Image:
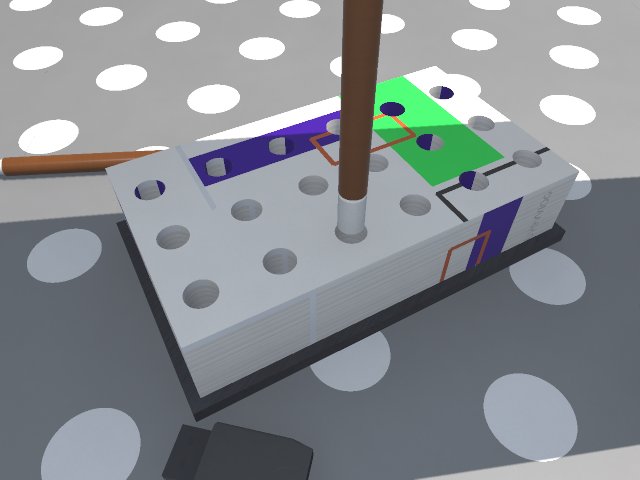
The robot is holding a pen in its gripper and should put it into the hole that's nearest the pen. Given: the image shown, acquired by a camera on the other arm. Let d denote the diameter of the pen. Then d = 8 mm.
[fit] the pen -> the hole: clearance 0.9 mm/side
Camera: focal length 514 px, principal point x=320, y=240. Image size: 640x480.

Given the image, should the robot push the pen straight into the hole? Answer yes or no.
Yes. It's lined up and straight, so push it straight in.
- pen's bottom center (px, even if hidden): x=350, y=226
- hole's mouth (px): x=351, y=231
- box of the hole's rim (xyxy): [334, 219, 367, 243]
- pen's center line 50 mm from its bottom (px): x=359, y=72
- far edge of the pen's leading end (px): x=351, y=219
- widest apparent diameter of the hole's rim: 33 px
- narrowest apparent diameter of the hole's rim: 24 px
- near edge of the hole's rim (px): x=350, y=243
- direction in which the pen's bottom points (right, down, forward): [0.01, 0.67, 0.75]
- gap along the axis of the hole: 2.7 mm
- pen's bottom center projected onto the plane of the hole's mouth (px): x=350, y=233
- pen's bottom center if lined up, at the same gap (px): x=351, y=225
